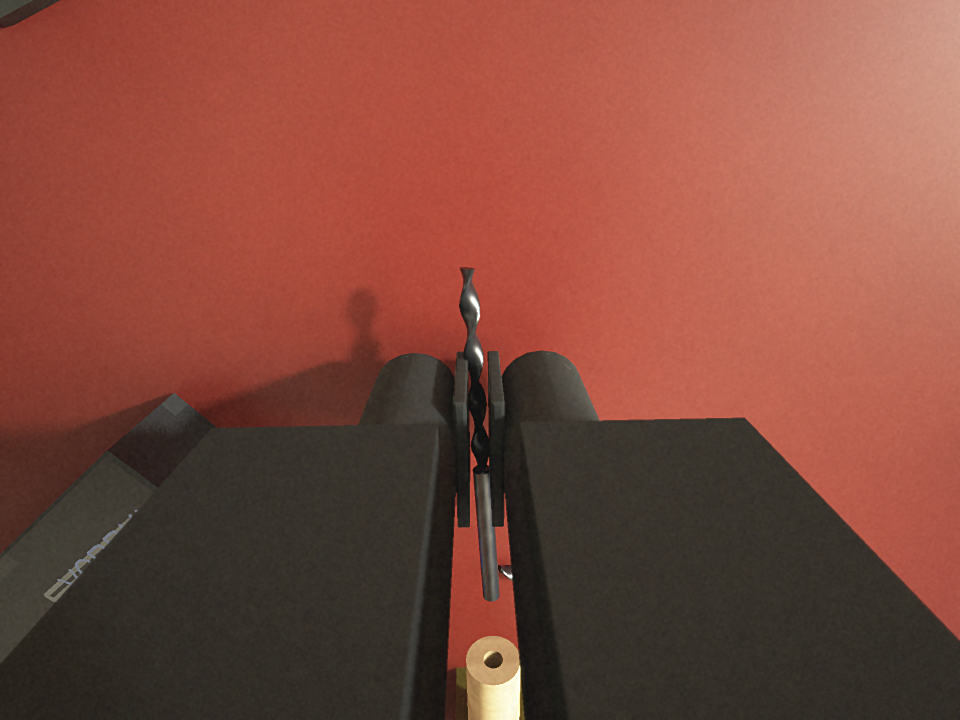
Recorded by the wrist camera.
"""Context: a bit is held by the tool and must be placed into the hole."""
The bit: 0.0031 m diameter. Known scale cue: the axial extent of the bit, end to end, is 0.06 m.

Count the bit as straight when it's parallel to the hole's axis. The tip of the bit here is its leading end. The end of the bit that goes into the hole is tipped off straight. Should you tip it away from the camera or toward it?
away
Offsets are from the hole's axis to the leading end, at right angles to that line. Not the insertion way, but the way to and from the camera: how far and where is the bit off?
0.6 mm too far from the camera
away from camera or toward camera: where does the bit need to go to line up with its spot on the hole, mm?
toward camera, 0.6 mm
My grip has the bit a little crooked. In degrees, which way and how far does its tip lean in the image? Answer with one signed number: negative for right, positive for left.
-3°
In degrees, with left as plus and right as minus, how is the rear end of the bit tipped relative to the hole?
+3°
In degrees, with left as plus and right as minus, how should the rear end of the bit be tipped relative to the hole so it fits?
-3°
